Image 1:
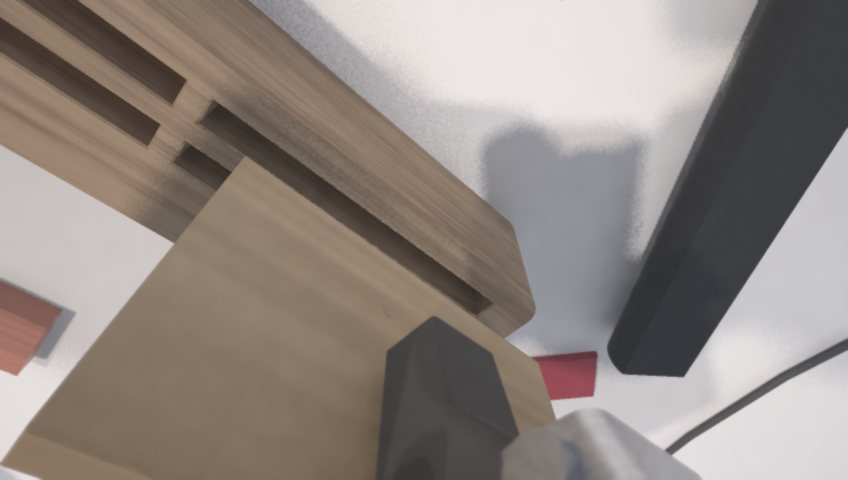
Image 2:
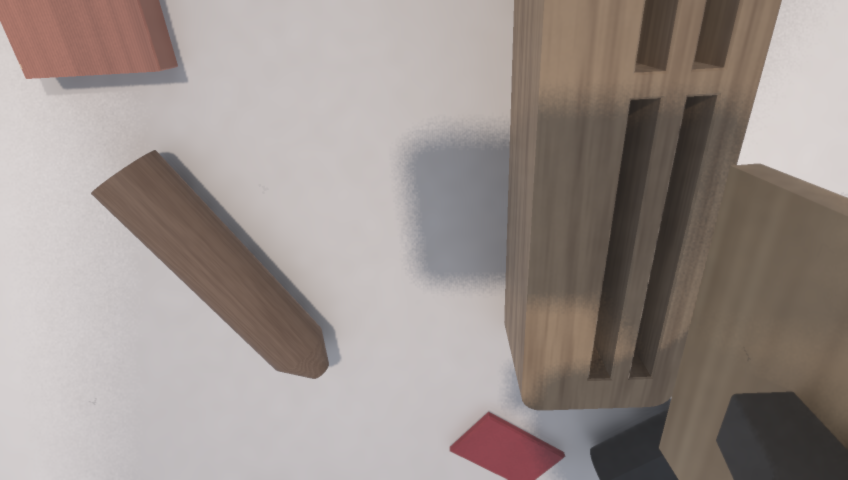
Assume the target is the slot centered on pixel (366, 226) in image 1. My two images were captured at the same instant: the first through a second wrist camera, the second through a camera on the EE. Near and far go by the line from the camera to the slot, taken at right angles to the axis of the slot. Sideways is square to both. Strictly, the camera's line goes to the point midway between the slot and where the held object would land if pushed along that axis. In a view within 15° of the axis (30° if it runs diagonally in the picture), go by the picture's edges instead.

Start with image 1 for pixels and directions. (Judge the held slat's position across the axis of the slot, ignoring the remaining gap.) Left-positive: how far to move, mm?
8.2 mm

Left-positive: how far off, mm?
-8.2 mm

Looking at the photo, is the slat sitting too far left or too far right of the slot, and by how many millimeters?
Too far right, 8.2 mm

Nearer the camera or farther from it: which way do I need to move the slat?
Nearer the camera.

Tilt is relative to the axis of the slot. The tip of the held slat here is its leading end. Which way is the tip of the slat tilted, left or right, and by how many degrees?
Left, 1.6 degrees

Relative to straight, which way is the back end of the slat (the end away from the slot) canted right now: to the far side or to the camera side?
Camera side

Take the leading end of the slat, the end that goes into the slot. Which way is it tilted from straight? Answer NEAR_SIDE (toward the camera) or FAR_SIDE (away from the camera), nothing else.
FAR_SIDE
